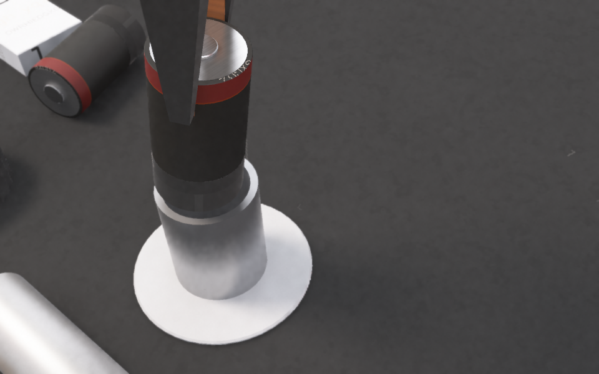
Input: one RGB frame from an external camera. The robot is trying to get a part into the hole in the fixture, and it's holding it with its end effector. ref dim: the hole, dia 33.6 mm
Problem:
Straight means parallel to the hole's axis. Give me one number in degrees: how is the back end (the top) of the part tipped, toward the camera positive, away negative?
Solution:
+5°
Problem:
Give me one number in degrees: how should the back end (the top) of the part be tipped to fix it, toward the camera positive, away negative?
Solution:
-5°
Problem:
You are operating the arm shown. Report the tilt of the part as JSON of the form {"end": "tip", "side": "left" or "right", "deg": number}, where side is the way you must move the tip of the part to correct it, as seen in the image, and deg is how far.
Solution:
{"end": "tip", "side": "right", "deg": 8}
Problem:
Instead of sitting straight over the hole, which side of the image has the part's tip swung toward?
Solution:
Left
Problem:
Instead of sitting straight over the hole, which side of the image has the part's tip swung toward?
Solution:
Left
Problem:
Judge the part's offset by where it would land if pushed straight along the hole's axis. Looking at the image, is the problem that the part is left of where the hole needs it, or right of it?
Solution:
It's left of it.
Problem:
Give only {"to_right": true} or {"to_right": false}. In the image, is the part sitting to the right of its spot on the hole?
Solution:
{"to_right": false}
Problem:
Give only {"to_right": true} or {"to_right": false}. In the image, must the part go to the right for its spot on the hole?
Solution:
{"to_right": true}
